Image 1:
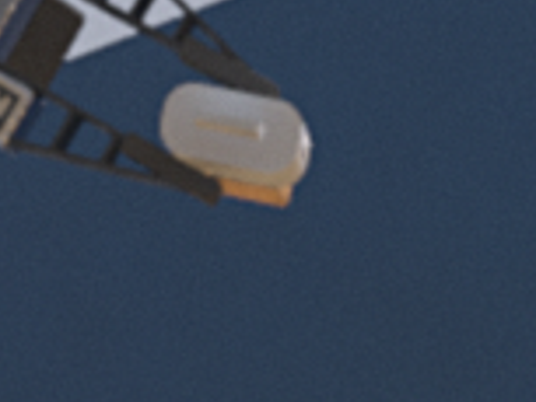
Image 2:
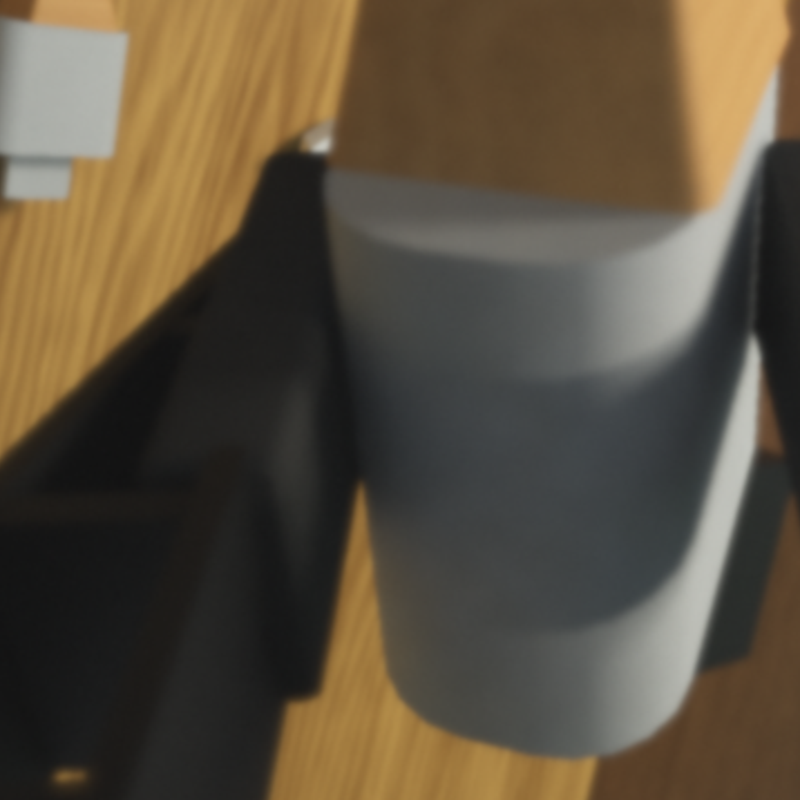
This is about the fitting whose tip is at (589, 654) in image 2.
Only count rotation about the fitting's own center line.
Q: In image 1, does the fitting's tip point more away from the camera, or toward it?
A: toward

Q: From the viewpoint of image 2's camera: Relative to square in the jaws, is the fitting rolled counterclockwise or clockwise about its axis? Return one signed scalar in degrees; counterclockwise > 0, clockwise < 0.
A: -18

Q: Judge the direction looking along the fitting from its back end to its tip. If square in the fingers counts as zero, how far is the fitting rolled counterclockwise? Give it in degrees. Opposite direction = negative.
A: -18
